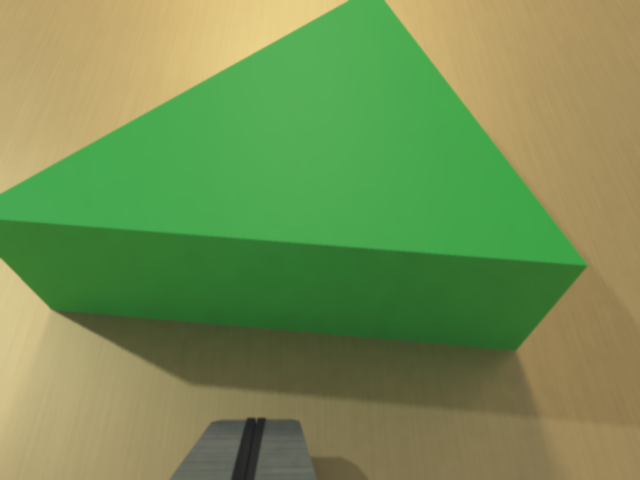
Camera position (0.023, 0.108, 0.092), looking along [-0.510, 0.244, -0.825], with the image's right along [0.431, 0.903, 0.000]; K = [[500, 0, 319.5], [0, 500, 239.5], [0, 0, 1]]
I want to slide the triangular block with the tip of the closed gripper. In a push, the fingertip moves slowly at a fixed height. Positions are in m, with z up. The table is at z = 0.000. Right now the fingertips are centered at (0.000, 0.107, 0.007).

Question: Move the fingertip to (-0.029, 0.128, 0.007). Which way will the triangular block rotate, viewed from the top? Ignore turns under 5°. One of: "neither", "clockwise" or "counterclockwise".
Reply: neither

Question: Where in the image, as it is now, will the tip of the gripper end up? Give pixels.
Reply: (302, 253)

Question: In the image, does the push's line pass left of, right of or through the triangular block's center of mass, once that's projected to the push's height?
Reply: Through it
